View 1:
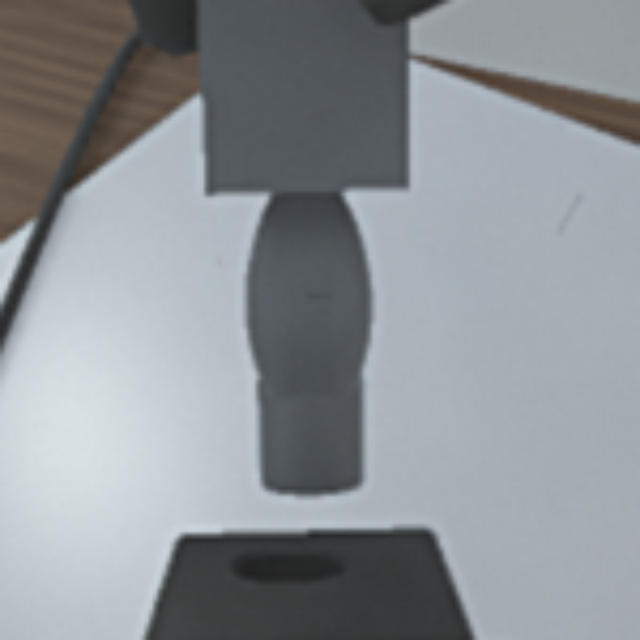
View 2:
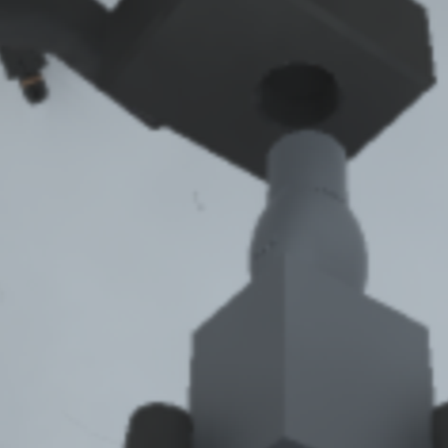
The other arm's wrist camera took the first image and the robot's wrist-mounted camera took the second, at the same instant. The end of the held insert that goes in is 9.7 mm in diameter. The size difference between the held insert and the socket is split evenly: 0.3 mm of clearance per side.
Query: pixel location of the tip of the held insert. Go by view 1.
(312, 484)

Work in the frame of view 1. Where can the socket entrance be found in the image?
(289, 564)

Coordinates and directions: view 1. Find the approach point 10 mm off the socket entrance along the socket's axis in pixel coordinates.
(286, 457)

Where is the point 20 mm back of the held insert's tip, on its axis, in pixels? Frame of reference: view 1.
(307, 262)

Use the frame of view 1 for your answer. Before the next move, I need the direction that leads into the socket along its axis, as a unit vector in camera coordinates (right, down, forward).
[0.03, 0.96, 0.29]

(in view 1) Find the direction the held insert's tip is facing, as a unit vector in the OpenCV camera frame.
[0.03, 0.96, 0.29]

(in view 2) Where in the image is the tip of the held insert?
(306, 159)

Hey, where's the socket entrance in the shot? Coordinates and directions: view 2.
(298, 99)

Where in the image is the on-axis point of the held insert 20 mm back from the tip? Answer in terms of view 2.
(308, 285)

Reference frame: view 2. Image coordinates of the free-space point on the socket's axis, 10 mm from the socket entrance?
(299, 155)

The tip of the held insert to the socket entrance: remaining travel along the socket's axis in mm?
6.7 mm

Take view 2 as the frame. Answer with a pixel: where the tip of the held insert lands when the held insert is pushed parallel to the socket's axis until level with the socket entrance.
(306, 121)

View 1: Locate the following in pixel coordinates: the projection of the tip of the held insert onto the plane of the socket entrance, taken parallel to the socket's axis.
(313, 554)

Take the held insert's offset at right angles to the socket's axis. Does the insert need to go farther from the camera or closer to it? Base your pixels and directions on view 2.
Closer to the camera, by 3.7 mm.

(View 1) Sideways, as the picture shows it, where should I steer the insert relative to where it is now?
Further left

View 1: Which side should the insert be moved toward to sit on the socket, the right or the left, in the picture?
left
